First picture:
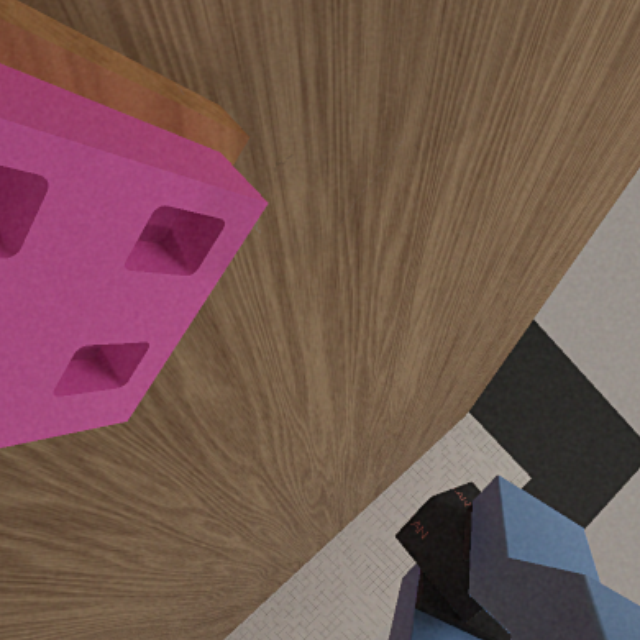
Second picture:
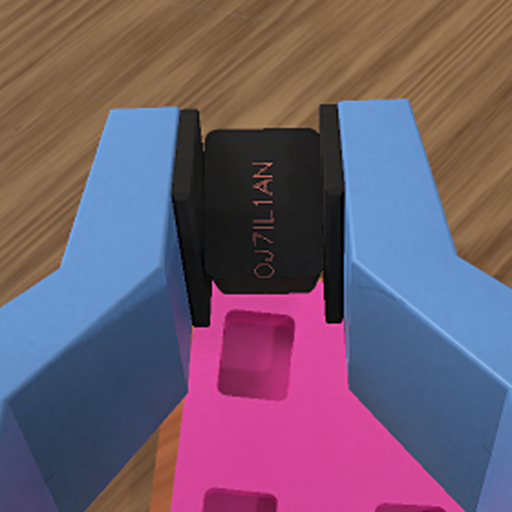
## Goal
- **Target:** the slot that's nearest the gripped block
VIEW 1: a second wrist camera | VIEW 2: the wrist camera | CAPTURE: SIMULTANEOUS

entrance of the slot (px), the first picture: [177, 243]
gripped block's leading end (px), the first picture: [435, 508]
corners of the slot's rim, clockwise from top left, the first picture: [157, 203], [228, 220], [193, 276], [120, 269]
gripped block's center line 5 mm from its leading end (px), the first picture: [450, 527]
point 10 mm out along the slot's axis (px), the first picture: [218, 285]
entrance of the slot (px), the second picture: [256, 354]
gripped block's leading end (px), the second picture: [265, 231]
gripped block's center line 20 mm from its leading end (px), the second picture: [263, 203]
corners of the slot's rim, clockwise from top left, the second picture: [226, 308], [296, 315], [288, 402], [215, 394]
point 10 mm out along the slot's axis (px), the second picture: [257, 341]
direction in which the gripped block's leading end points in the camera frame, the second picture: [-0.02, 0.26, 0.96]
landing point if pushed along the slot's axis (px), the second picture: [256, 358]
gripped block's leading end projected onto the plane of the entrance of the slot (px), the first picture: [174, 243]
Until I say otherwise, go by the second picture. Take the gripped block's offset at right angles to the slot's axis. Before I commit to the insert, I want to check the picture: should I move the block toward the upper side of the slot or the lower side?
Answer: Move it toward the upper side in the picture.
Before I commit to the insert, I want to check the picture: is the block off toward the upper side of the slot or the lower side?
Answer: It's off toward the lower side in the picture.
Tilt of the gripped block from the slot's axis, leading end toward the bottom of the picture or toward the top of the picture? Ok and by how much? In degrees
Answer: up, 13.2°
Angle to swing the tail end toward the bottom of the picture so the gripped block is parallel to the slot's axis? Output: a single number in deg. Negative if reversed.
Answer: -13.2
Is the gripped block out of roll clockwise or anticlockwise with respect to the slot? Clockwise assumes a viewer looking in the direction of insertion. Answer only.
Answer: anticlockwise
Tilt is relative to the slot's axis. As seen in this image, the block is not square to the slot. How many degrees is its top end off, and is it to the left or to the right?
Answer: 2.2 degrees, to the left
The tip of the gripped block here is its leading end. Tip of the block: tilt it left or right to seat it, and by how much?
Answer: Left by 2.2°
